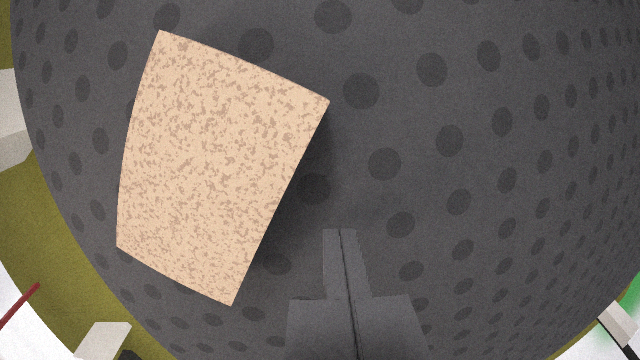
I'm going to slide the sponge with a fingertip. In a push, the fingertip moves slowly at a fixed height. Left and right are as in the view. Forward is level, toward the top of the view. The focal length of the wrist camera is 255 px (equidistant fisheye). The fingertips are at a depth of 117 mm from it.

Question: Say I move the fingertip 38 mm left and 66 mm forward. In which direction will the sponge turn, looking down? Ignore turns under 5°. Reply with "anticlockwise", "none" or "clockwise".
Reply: anticlockwise
